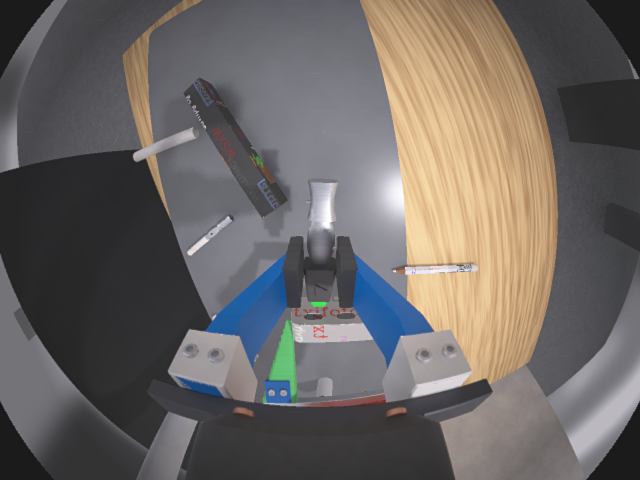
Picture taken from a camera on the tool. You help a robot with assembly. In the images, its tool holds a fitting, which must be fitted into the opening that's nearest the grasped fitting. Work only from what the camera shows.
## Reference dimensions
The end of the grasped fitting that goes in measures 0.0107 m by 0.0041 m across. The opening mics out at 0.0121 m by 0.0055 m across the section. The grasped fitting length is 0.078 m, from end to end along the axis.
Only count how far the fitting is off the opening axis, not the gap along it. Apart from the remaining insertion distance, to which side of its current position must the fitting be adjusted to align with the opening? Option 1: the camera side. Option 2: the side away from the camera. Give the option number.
1
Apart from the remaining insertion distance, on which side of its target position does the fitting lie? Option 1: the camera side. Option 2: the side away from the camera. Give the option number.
2
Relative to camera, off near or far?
Far
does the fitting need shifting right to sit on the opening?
no
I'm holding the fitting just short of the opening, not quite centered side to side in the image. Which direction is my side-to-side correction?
Leftward.
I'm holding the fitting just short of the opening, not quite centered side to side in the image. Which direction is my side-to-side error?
Rightward.
